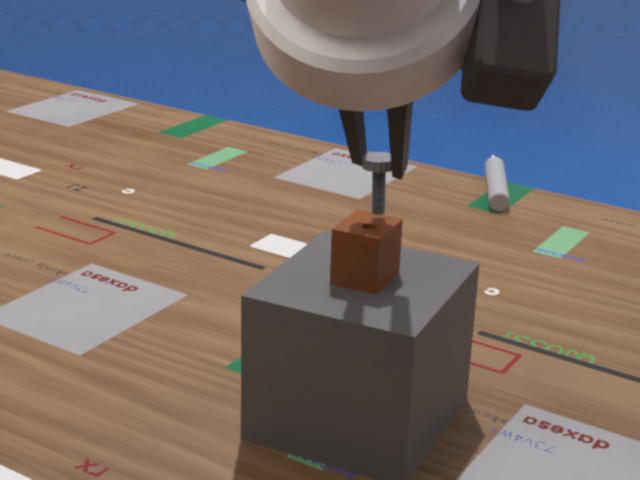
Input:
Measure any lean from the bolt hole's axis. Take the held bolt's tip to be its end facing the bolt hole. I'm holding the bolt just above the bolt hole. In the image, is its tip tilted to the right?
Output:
Yes
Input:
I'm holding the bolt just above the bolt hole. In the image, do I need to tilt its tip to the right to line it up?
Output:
No
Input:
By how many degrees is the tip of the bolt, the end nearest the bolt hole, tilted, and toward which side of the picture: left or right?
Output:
1.8° to the right
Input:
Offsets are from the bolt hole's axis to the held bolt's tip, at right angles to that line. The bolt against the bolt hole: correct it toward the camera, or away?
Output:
toward the camera
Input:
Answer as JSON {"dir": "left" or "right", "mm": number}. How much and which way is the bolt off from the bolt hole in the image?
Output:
{"dir": "right", "mm": 3.3}
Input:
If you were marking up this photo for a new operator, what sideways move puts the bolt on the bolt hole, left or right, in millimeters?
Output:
Left, 3.3 mm
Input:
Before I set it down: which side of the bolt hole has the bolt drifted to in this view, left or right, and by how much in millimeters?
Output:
Right, 3.3 millimeters
